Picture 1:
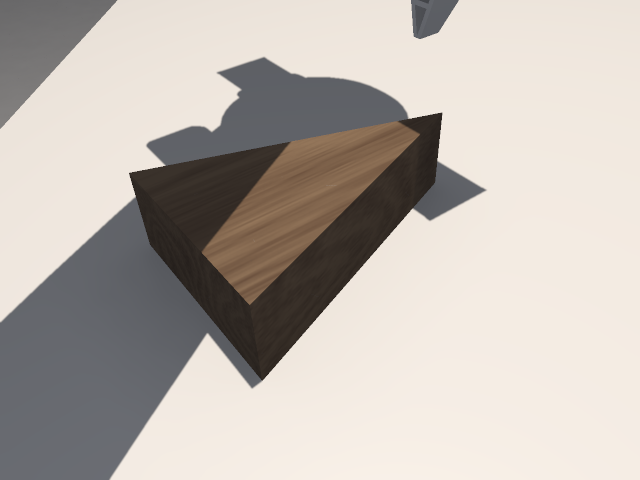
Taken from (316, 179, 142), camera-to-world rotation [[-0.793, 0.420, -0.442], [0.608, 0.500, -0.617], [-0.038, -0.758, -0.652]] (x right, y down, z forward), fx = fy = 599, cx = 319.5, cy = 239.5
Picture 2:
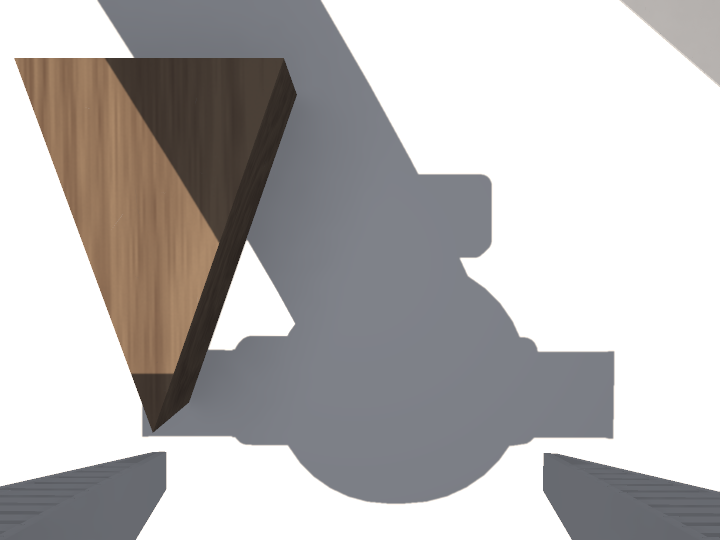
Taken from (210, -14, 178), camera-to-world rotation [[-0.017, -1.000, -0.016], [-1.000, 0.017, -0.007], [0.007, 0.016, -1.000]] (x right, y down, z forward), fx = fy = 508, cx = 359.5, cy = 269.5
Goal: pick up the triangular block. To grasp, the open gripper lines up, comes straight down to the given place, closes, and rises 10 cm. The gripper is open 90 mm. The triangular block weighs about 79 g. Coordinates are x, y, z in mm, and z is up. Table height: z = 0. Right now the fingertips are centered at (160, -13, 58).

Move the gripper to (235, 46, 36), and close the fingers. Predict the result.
The fingers miss it, and close on air.

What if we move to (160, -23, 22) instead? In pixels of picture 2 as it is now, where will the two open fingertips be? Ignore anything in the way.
(244, 422) and (536, 424)

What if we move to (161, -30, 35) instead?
(256, 433) and (574, 434)

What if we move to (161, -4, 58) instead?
(130, 467) and (508, 469)

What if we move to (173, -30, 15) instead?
(269, 375) and (547, 376)

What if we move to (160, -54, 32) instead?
(341, 431) and (651, 432)
